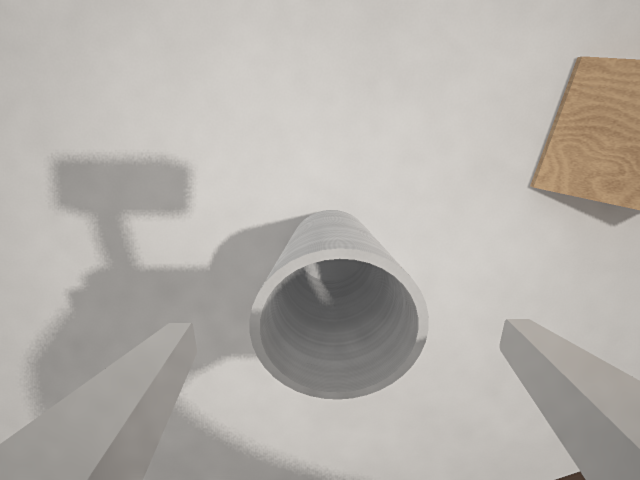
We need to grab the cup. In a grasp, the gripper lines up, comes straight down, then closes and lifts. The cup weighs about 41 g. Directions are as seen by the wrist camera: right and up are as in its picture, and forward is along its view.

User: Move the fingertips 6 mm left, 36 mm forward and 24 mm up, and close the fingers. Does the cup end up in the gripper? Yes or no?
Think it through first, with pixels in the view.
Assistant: Open fingertips: (211, 258) and (445, 255)
Their height above the table: 34 mm
Way in: clear.
The fingers overlap it by 40 mm from their tips.
Width at the pads: 59 mm
Once gripped, the pads press on it head-on.
Weight: about 41 g
Center of mass: (333, 278), 10 mm horizontally from the middle of where it's gripped
The pads can hold that.
Answer: Yes
